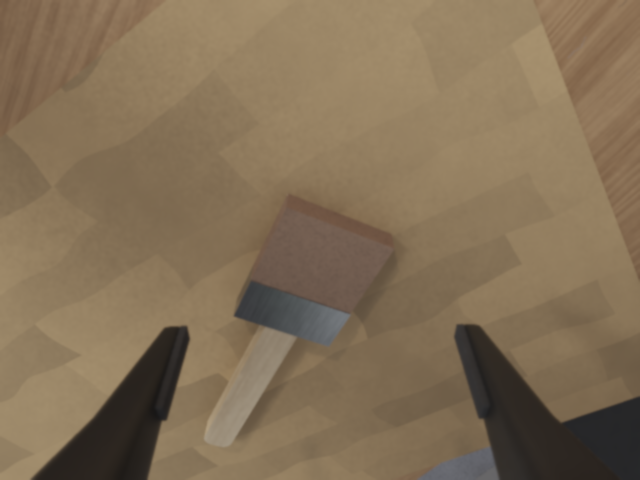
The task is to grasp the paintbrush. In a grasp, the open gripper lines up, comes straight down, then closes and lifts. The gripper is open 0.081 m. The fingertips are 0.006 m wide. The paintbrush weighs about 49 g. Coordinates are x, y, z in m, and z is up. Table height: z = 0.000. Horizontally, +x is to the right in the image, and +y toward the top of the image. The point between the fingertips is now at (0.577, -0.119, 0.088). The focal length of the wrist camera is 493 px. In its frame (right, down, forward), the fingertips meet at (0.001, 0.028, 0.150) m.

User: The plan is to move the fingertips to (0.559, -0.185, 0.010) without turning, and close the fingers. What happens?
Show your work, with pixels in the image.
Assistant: Open fingertips: (205, 310) and (364, 309)
Their height above the table: 0.010 m
Way in: clear.
The fingers overlap it by 0.003 m from their tips.
Width at the pads: 0.060 m
Once gripped, the pads press on it about 10° from head-on.
Weight: about 49 g
Center of mass: (283, 322), 0.016 m horizontally from the middle of where it's gripped
The pads can hold that.
Answer: It's held firmly, and lifts cleanly.
